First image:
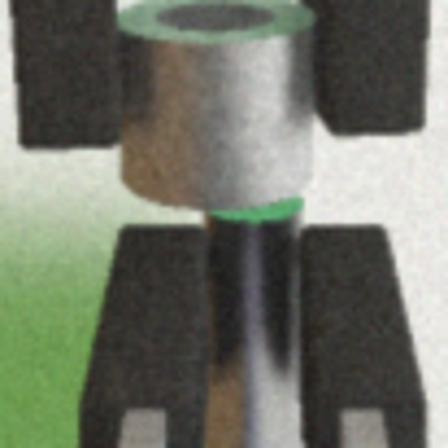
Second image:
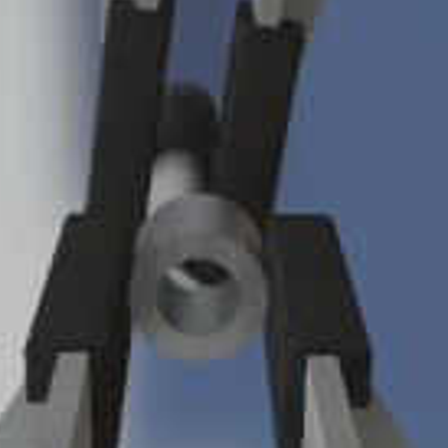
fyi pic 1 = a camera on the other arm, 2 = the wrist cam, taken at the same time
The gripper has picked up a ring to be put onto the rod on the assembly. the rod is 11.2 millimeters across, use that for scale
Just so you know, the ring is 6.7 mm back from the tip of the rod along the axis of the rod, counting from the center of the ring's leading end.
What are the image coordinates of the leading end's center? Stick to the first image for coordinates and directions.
[217, 177]
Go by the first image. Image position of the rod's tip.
[253, 202]
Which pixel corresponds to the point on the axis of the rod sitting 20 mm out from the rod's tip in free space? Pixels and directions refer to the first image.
[253, 17]
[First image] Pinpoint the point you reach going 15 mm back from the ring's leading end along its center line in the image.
[215, 27]
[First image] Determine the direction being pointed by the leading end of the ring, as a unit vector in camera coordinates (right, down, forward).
[0.00, 0.91, 0.41]
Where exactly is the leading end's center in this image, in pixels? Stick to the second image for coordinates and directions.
[198, 254]
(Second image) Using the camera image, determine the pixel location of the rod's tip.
[166, 300]
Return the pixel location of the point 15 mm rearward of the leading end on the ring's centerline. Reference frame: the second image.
[198, 295]
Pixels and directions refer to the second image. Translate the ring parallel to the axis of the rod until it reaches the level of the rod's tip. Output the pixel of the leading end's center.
[199, 237]
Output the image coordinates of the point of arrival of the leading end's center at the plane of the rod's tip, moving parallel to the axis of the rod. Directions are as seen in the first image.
[217, 240]
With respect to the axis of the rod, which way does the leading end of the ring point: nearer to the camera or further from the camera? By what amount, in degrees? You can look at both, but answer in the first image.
further, 1°
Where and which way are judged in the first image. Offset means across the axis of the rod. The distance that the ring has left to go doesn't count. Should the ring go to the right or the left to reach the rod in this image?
The right
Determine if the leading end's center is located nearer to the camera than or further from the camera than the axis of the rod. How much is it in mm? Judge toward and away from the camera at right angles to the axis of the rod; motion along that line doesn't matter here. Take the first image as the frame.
nearer, 11.2 mm
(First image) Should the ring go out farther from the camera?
Yes
